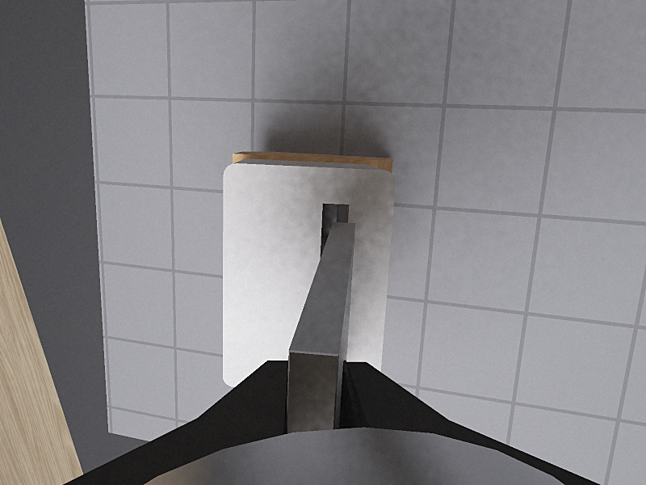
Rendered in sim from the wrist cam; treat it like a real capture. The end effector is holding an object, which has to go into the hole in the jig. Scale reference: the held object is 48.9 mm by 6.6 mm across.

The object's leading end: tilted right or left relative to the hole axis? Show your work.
Leading end at (339, 299)
50 mm back along its center line: (325, 388)
If it were straight, that would be at (365, 378)
The difference has a component of 41.2 px left
At about 4.84 px/mm, that's 41.2 / 4.84 = 8.5 mm
Its rear end leans asin(8.5 / 50) = 10° that way, so its leading end points right
Answer: Right

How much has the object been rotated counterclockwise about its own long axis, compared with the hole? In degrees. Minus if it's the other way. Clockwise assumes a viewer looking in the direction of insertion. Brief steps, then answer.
Across its leading end, its midline runs from (329, 299) to (350, 300)
Matched to the hole, that would run from (329, 299) to (350, 300)
So it's rolled about 0°
Answer: 0

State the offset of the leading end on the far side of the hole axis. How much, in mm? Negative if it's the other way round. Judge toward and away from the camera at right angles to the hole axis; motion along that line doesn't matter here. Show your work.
Leading end at (339, 299), hole at (331, 283)
Gap along the axis ≈ 3.2 mm
Pushed straight in, it lands at (338, 296)
Its miss has a component of 14.2 px away from the camera
Scale that way ≈ 3.03 px/mm
Offset = 14.2 / 3.03 = 4.7 mm
Answer: 4.7
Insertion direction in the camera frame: [-0.09, -0.21, 0.97]
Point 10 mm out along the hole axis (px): (334, 293)
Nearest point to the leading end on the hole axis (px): (332, 287)
